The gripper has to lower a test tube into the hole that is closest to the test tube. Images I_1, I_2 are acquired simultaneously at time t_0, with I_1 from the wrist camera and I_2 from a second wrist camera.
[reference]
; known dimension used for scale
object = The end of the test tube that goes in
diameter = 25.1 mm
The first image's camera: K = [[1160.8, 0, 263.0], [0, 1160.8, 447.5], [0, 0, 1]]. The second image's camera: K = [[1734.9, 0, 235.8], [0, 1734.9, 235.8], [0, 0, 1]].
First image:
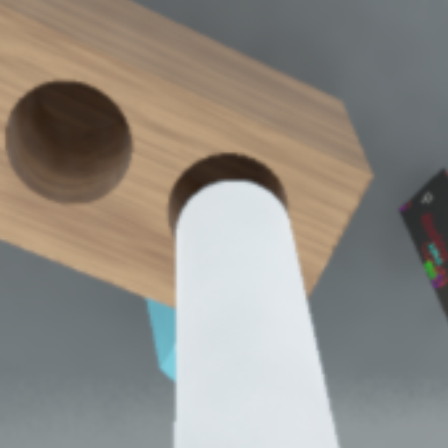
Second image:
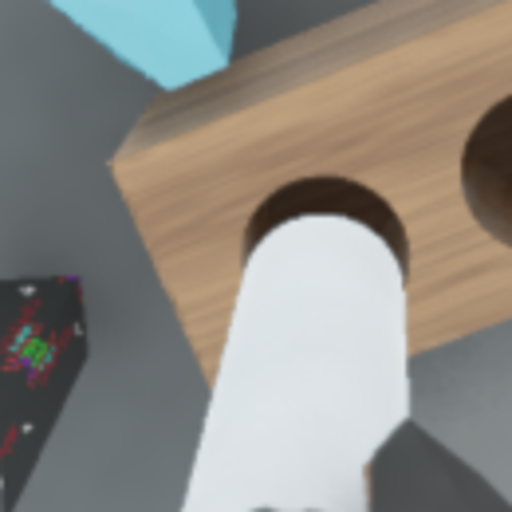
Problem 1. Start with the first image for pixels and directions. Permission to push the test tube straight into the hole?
Yes. It's lined up and straight, so push it straight in.
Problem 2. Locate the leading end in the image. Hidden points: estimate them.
(233, 234)
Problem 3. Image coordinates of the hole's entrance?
(228, 212)
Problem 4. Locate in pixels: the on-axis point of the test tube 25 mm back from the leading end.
(238, 280)
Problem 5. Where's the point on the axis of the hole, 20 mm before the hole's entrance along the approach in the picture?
(231, 245)
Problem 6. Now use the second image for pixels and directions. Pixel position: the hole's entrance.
(324, 258)
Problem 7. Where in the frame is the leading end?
(322, 291)
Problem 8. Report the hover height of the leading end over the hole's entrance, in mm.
15
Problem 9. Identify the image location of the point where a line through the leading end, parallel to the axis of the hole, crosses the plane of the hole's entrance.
(325, 263)
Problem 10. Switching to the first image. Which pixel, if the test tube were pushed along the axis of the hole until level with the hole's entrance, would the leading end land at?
(231, 209)
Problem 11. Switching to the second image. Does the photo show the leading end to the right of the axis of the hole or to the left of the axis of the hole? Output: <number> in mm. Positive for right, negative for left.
0
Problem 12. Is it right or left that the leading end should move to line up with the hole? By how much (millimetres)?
0 mm
